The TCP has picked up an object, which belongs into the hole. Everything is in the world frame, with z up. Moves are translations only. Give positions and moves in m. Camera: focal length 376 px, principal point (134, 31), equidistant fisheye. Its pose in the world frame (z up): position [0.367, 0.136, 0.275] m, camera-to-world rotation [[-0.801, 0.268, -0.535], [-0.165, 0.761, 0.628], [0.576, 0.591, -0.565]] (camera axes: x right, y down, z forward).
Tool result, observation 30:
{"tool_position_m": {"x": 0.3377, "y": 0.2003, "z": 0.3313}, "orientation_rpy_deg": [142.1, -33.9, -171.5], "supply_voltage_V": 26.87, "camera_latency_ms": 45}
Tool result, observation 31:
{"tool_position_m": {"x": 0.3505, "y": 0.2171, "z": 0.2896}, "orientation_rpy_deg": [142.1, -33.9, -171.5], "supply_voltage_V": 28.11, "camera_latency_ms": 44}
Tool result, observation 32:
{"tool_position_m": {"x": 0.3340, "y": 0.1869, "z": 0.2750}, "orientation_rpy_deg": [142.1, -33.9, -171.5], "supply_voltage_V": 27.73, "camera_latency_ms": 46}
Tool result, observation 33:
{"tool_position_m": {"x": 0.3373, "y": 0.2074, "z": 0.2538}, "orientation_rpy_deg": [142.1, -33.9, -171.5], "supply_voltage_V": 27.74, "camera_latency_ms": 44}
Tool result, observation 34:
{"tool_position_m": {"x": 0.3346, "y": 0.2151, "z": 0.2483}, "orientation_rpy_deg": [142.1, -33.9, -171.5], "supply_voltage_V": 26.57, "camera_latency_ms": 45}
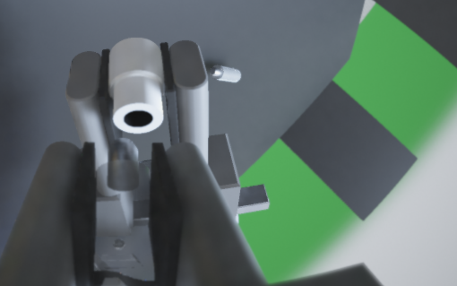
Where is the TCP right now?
{"x": 0.3346, "y": 0.2151, "z": 0.2483}
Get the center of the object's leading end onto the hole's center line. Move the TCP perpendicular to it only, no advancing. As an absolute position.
{"x": 0.3312, "y": 0.2146, "z": 0.2506}
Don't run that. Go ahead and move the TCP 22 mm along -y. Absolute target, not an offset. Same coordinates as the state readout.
{"x": 0.3346, "y": 0.1931, "z": 0.2483}
